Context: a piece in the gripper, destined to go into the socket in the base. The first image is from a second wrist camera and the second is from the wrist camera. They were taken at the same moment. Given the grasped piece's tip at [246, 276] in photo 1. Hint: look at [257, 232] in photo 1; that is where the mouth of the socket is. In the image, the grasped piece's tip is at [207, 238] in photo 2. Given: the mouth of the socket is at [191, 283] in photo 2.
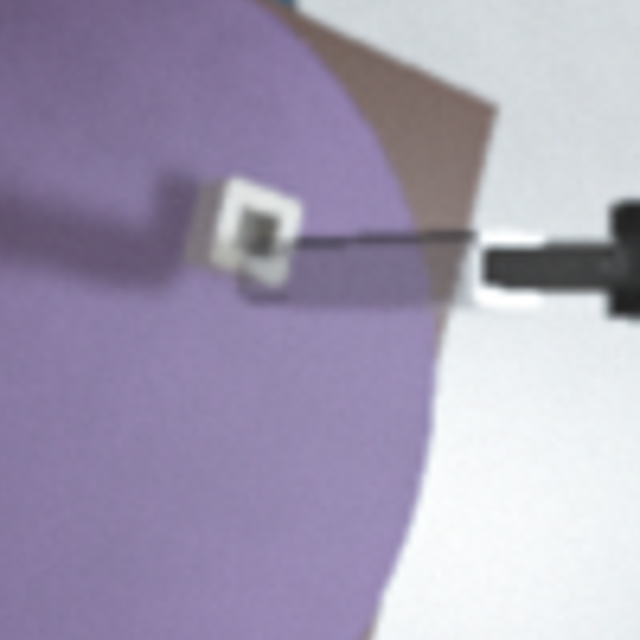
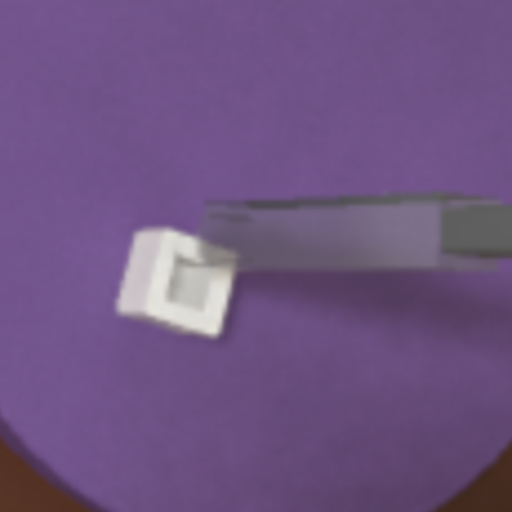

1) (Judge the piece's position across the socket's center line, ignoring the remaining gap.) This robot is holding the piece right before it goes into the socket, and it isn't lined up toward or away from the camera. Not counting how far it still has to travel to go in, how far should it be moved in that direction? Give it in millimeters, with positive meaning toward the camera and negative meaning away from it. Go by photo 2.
+1.8 mm
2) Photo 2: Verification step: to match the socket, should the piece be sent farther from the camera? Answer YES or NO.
NO
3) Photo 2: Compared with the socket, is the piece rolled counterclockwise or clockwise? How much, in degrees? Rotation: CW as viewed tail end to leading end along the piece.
Can't tell exactly from this view: probably between 11° clockwise and 18° counterclockwise. A closer look or another angle would help.
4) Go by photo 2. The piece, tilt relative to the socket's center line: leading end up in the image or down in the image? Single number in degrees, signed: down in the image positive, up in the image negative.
0
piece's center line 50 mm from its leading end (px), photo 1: [536, 269]
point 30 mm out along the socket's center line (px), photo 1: [418, 223]
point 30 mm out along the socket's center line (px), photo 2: [352, 284]
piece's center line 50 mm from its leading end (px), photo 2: [497, 231]
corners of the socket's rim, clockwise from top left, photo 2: [178, 255], [216, 267], [205, 311], [167, 298]
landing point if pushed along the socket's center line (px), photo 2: [205, 238]
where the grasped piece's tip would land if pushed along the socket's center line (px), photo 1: [244, 276]
